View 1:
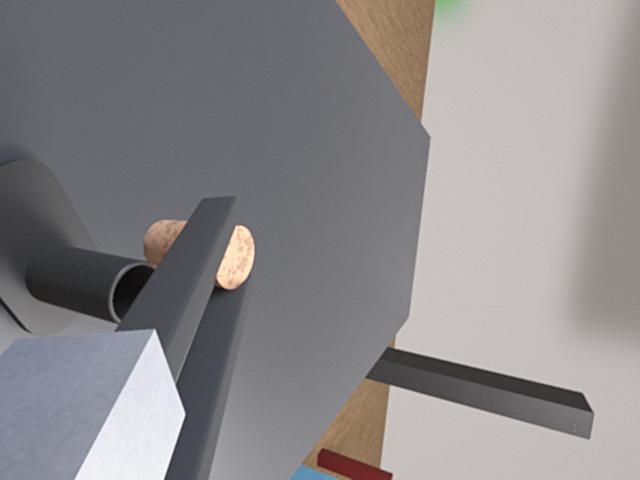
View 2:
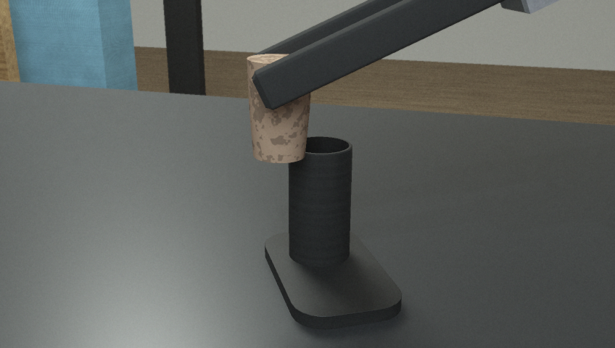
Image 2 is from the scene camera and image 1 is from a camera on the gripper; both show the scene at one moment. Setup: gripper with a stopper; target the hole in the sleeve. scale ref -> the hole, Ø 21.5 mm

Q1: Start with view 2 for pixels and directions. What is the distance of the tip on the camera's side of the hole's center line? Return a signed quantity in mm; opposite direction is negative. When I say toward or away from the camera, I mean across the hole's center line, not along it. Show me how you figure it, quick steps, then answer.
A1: View 2: tip at [279, 155], hole at [320, 144]
View 1: tip at [163, 243], hole at [138, 293]
Let g be the gap along the axis, d the offset away from view 2's camera, and s the offset to the right in view 2
s ≈ -15.0 mm
In view 2 it looks -3.8 mm out along the axis: 0.96 g + 0.29 d + 0.01 s = -3.8
In view 1 it looks -20.2 mm across the axis (down is positive): 0.78 d + 0.63 s = -20.2
Solving: g = 0.4 mm, d = -13.8 mm
Answer: 13.8

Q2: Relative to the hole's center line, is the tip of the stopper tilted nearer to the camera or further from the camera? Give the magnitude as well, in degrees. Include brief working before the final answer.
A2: If it were straight, the stopper would be seen about 72° from end-on
It's seen about 72° from end-on
Its rear end leans 72 - 72 = 0°
Answer: 0°

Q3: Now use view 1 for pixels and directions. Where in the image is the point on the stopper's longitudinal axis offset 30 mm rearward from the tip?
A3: [226, 255]

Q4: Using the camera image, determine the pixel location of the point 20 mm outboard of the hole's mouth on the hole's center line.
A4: [181, 304]

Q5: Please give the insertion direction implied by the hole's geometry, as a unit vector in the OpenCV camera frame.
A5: [-0.92, -0.13, 0.38]

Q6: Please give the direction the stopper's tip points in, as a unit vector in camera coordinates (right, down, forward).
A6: [-0.91, -0.14, 0.40]

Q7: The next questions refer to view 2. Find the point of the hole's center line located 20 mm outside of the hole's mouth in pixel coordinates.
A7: [321, 92]

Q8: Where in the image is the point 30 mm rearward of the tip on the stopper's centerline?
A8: [279, 70]

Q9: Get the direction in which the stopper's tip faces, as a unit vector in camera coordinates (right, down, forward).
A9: [-0.02, 0.94, 0.33]

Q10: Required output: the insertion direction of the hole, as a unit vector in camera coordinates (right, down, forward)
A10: [0.00, 0.94, 0.33]

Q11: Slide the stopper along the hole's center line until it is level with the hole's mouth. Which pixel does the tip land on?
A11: [279, 155]

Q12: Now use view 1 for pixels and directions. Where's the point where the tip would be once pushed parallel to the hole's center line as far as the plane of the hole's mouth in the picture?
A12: [162, 243]
